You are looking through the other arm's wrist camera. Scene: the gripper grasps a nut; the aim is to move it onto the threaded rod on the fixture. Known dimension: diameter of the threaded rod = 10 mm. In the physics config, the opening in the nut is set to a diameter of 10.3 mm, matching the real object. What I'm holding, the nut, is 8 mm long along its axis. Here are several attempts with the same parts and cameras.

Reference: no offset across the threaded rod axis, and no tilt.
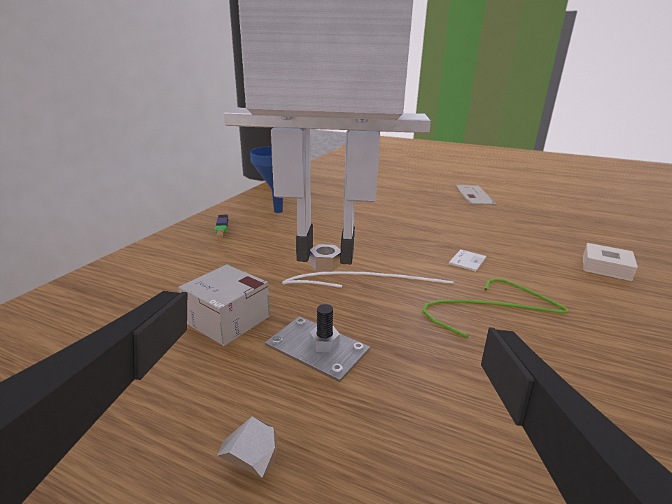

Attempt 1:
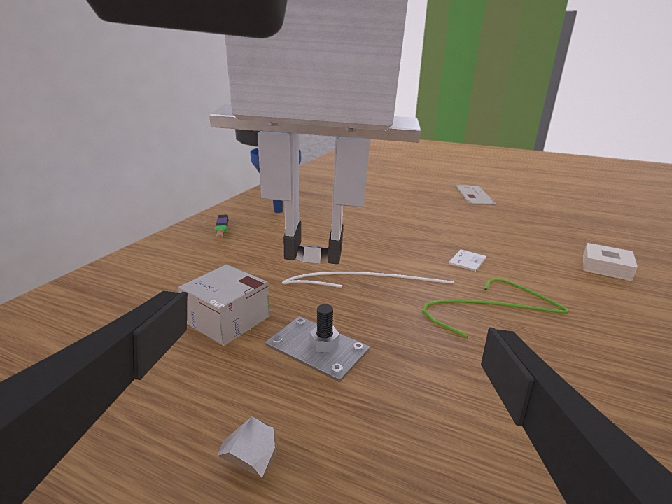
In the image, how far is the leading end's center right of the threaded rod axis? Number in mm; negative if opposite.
-7.0
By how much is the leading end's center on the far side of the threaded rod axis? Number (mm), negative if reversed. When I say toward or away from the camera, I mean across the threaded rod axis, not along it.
1.4
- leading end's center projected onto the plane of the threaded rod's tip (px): (313, 307)
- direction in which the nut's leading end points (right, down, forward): [-0.08, 0.99, 0.08]
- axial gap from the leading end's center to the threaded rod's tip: 30.3 mm

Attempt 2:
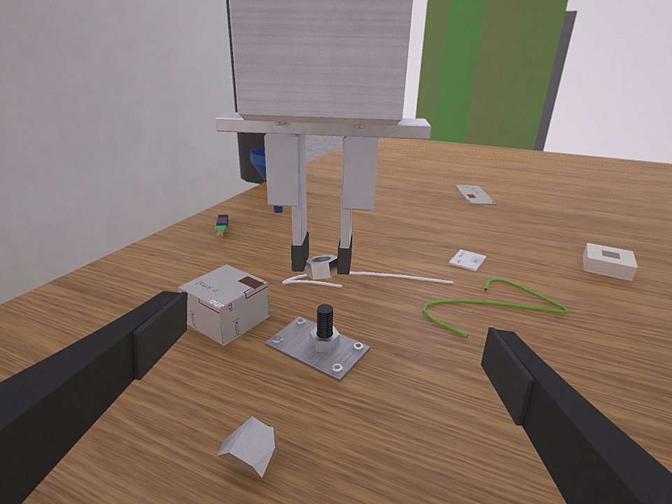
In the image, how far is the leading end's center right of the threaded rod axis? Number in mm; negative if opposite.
-1.0
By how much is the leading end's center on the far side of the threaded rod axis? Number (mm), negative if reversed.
-10.4
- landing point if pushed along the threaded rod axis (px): (323, 318)
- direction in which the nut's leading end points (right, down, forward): [0.13, 0.96, 0.25]
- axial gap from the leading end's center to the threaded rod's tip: 28.8 mm

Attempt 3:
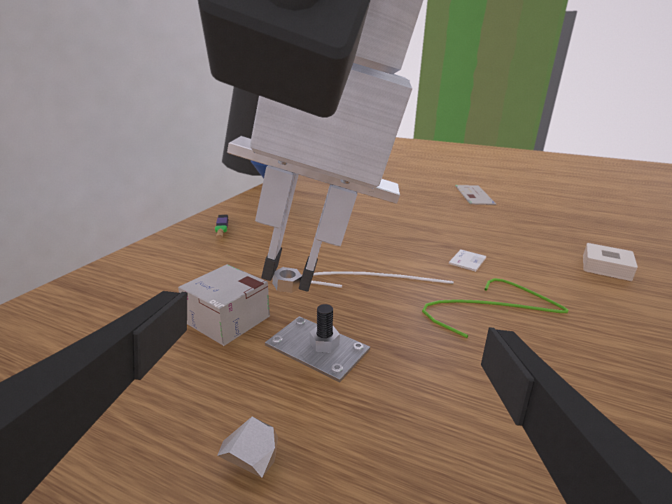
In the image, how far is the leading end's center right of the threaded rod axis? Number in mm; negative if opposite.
-23.2
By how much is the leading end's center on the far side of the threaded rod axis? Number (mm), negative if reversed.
22.8
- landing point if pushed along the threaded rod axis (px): (286, 289)
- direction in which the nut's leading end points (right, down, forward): [-0.11, 0.89, 0.45]
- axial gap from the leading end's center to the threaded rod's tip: 2.6 mm

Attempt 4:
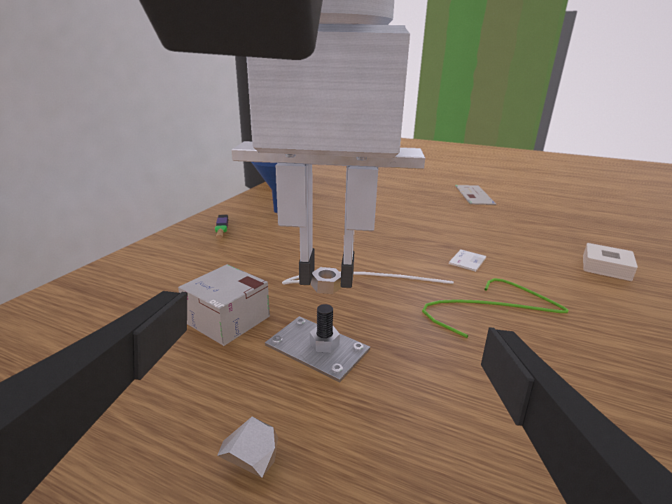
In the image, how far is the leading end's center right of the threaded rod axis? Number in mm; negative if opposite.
0.6
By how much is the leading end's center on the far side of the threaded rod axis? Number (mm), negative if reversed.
5.3
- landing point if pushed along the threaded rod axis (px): (326, 303)
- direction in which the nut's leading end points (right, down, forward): [-0.06, 0.89, 0.44]
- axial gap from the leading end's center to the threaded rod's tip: 11.7 mm

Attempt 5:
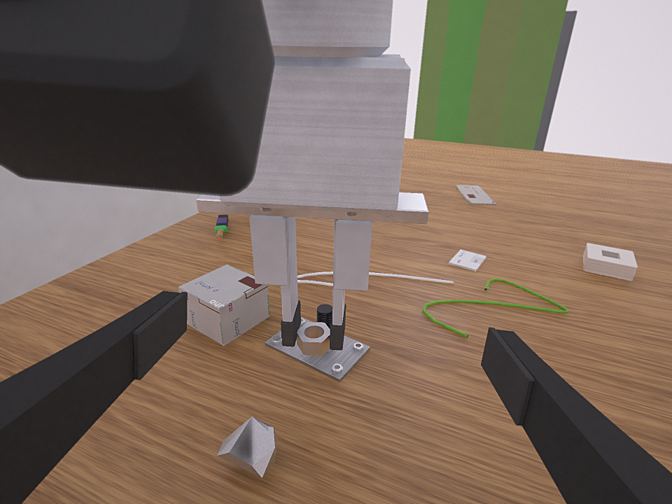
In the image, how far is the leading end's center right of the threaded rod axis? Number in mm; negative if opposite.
-5.6
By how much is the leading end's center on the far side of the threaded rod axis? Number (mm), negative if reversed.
-34.4
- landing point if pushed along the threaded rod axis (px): (314, 345)
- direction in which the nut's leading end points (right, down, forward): [0.01, 0.89, 0.45]
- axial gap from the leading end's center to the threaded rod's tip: 0.5 mm

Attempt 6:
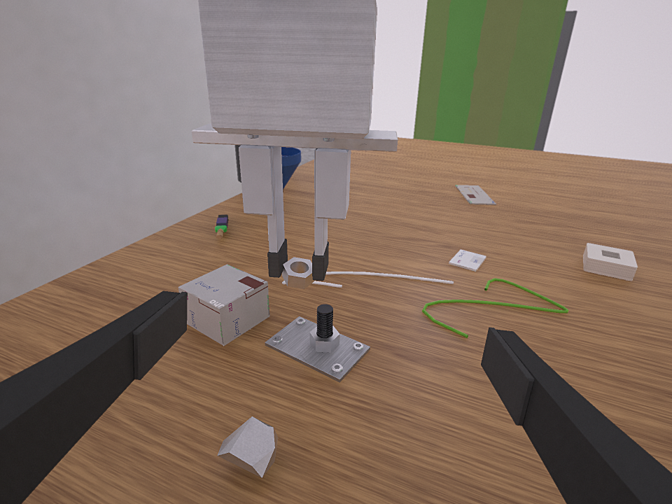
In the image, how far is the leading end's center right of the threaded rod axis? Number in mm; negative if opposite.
-15.3
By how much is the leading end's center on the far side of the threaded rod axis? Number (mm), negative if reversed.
-2.9
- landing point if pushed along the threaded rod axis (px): (299, 311)
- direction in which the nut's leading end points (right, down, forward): [-0.13, 0.79, 0.60]
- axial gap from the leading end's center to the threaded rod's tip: 21.9 mm

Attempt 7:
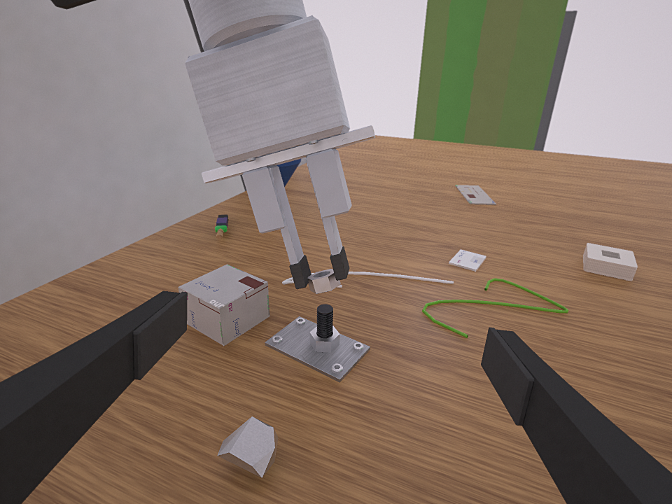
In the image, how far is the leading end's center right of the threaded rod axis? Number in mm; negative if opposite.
0.2
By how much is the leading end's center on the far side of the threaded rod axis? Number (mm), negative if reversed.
1.7
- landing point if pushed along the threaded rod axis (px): (325, 306)
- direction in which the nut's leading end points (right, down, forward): [0.25, 0.95, 0.21]
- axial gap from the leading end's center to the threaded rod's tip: 13.0 mm
